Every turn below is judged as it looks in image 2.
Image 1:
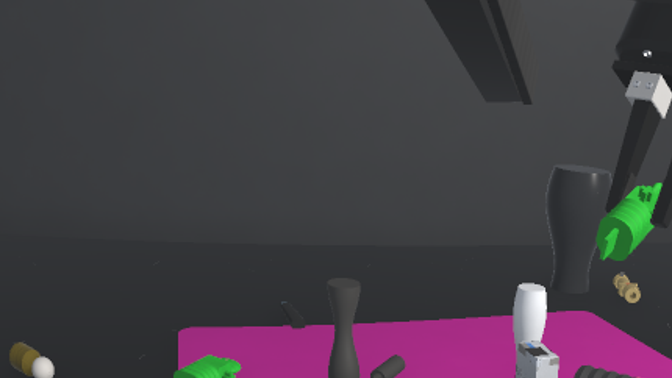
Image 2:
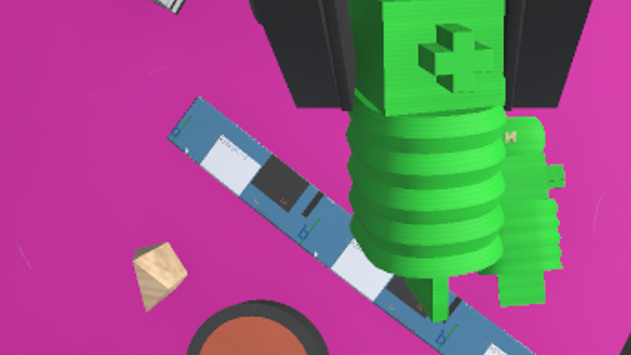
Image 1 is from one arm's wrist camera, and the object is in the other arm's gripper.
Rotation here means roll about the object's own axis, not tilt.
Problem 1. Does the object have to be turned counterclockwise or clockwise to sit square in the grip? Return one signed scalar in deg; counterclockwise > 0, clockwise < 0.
-19.7
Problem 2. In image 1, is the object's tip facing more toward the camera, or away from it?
toward
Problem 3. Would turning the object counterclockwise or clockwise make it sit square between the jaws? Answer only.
clockwise
